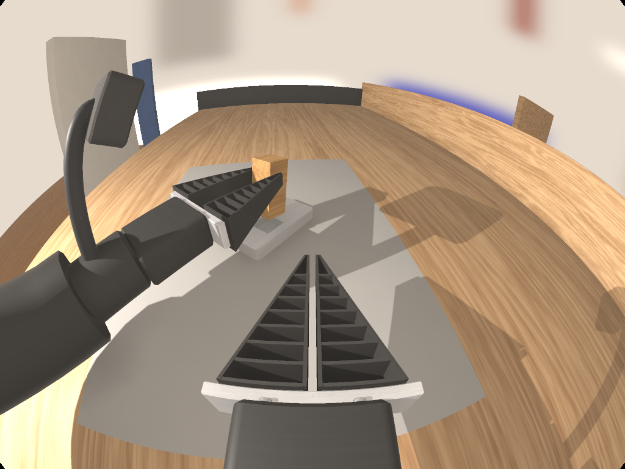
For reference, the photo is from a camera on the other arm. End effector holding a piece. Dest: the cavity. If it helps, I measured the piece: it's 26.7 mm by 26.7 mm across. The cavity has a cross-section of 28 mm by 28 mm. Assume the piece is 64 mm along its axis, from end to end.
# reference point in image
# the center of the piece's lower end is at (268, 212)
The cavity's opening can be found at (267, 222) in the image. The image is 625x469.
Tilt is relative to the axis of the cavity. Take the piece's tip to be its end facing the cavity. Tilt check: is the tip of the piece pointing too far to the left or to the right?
left
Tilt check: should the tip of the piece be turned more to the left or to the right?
right
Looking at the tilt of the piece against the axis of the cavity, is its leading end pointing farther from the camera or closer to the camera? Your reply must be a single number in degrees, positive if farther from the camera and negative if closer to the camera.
-6
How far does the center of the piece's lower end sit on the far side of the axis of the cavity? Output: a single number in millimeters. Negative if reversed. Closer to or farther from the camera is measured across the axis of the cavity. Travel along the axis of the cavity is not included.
+1
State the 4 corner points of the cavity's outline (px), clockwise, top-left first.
(250, 223), (266, 213), (283, 220), (267, 232)
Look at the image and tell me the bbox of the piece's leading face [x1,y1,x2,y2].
[252, 205, 284, 220]
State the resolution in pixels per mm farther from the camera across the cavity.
0.5
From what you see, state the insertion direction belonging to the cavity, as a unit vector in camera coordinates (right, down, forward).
[-0.04, 0.79, 0.61]
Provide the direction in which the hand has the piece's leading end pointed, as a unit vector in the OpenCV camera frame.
[-0.10, 0.85, 0.51]
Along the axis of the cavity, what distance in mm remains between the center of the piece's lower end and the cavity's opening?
12 mm
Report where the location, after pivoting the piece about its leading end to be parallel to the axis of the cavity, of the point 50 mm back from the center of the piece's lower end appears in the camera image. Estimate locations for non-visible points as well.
(266, 172)
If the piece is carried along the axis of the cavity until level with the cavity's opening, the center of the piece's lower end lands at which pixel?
(269, 221)
